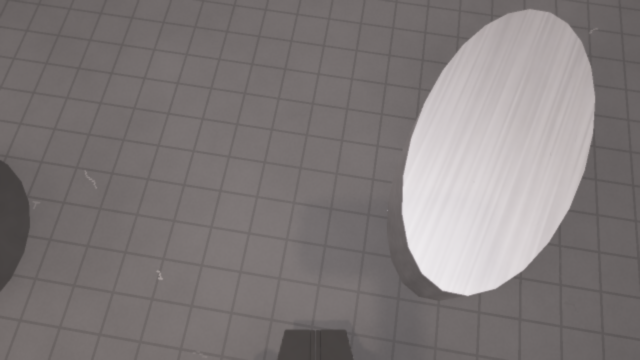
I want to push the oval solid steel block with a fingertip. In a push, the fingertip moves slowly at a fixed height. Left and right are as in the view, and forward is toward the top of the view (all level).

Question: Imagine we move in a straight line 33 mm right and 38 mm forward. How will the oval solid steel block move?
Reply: It slides along with almost no turn.

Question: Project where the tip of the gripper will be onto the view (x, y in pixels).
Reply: (413, 236)

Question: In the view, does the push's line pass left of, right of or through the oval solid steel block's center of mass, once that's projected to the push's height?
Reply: Through it
